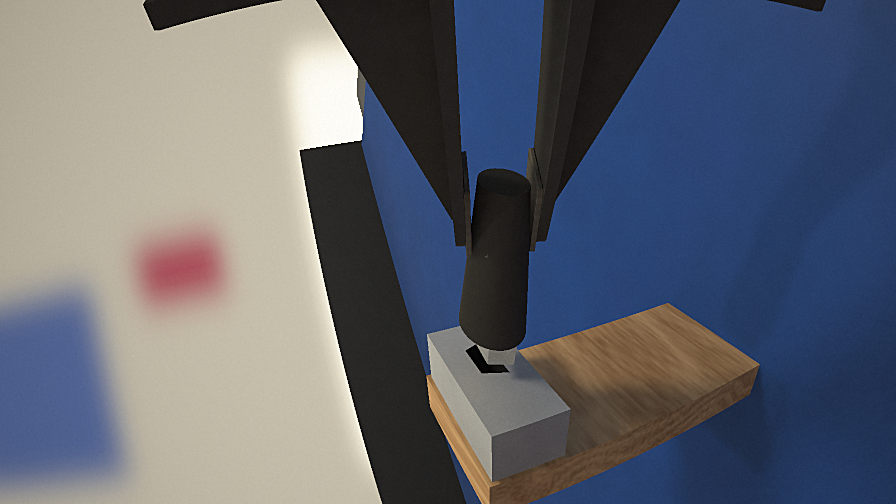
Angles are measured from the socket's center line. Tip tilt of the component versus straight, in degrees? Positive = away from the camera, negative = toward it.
+11°
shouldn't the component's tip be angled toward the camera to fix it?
yes
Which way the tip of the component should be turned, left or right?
It should be turned to the right.
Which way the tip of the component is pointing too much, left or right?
It points too much to the left.
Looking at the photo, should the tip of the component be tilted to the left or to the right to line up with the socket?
To the right.
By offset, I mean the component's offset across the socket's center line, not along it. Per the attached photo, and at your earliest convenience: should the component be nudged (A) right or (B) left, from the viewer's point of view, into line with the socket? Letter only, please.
B
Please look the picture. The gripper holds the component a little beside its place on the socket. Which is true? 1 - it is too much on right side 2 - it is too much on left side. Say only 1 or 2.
1
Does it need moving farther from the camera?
Yes.
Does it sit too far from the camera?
No.
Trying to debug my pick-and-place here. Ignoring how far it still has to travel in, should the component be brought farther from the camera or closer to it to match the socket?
Farther
